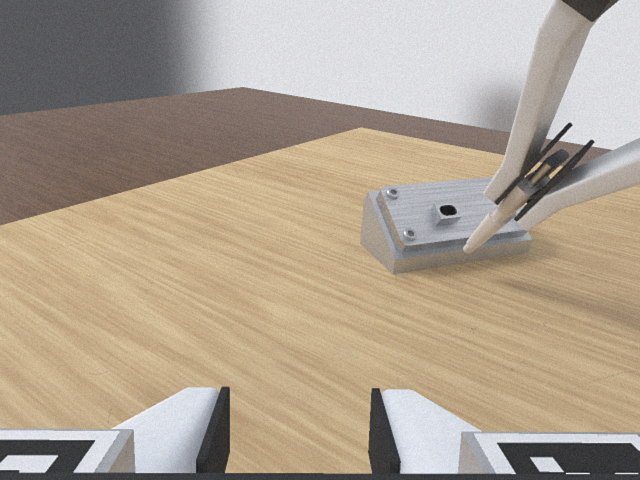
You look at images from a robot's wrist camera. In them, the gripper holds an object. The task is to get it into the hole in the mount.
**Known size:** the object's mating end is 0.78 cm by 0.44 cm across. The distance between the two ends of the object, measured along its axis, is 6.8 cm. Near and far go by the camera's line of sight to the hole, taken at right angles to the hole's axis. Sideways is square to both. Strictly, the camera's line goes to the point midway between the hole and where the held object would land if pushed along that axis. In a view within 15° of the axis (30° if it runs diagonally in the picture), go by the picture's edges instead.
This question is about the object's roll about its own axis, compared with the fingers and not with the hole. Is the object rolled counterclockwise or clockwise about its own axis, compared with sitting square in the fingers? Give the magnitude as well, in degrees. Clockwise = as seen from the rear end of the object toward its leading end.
clockwise, 9 degrees
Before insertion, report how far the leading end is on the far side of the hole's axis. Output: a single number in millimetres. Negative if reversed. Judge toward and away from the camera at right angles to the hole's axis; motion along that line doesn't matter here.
-12.3
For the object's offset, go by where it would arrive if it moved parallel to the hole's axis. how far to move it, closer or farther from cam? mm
farther, 12.3 mm
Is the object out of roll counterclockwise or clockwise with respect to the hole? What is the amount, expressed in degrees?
counterclockwise, 22 degrees
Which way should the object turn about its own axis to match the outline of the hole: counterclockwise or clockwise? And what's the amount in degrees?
clockwise, 22 degrees
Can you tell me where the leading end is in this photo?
(469, 248)
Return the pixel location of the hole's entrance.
(448, 210)
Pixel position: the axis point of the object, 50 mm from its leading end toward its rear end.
(529, 186)
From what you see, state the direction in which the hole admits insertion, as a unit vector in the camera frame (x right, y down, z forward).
[-0.26, 0.51, 0.82]
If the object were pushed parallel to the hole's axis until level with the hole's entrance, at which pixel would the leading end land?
(467, 249)
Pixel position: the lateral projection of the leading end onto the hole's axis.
(449, 208)
